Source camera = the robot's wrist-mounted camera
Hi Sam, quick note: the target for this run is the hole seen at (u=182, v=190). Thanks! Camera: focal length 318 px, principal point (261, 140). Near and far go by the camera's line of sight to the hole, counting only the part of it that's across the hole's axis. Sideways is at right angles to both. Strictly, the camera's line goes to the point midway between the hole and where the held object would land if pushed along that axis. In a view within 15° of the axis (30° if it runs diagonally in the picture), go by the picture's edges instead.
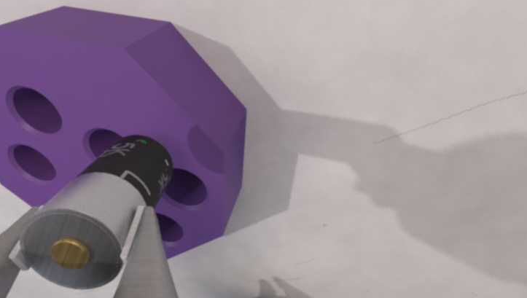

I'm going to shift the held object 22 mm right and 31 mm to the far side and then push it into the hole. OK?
No. Tilt the held object's rear end 3° left and 17° to the far side, pivoting on its tip. Then make that move, and slide it straight in.

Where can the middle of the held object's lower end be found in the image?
(140, 164)

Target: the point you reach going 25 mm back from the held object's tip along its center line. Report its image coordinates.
(113, 198)

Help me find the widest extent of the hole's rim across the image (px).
50

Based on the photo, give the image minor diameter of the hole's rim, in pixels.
33

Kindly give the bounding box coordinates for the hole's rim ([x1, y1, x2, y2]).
[158, 170, 205, 208]

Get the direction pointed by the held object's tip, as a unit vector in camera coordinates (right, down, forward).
[0.00, -0.37, 0.93]

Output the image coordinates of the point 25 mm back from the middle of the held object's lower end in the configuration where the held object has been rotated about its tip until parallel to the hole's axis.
(102, 210)

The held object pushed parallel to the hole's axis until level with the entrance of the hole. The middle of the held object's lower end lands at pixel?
(169, 130)
